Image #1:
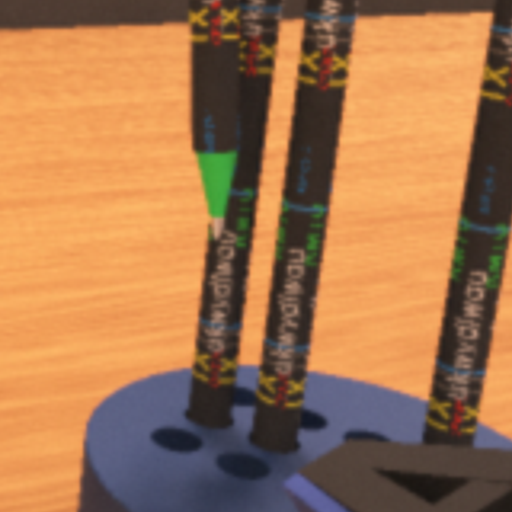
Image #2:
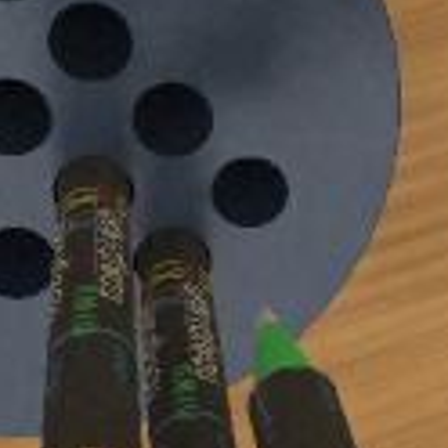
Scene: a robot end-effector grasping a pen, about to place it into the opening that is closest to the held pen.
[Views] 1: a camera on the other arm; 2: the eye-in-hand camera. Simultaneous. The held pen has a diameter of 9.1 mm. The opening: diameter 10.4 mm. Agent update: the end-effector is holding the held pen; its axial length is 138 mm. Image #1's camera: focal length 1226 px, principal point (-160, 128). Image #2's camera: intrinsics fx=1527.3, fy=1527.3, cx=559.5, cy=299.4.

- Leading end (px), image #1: (217, 238)
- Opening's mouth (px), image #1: (176, 439)
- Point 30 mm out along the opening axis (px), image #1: (192, 303)
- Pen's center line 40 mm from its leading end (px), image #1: (214, 32)
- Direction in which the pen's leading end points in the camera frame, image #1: [0.04, 0.99, 0.11]
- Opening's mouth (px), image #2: (249, 192)
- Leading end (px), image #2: (264, 309)
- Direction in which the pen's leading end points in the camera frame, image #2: [-0.32, -0.54, 0.78]
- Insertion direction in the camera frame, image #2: [-0.26, -0.41, 0.87]
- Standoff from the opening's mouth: 44.8 mm
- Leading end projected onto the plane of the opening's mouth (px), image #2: (232, 170)
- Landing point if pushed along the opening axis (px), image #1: (192, 447)
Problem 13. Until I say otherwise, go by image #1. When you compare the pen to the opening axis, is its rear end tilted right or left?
Left
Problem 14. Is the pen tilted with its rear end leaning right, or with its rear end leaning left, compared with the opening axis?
Left
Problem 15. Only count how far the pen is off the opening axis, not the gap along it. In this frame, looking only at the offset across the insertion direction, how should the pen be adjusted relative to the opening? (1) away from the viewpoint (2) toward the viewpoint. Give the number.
1
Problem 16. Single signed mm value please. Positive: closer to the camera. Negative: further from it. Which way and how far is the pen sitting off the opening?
2.2
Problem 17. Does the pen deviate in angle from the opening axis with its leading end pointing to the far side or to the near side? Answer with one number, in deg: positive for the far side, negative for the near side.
-6
